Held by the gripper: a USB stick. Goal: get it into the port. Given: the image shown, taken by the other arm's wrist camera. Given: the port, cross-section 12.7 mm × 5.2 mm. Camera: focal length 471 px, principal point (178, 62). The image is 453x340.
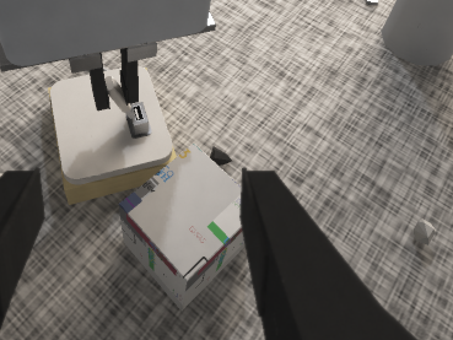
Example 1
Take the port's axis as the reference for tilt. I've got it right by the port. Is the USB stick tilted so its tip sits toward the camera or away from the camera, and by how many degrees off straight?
Tip away from the camera, 2.4°
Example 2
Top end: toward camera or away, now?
toward
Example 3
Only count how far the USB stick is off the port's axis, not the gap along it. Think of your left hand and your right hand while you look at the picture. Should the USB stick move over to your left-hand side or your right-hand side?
It should move over to the right-hand side.
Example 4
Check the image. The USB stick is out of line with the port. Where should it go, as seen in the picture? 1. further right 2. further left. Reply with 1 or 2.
1
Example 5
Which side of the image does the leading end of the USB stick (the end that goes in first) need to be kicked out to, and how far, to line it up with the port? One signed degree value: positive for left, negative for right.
19.7°
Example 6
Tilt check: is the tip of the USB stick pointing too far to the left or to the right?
right
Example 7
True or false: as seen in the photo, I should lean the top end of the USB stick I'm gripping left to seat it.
False
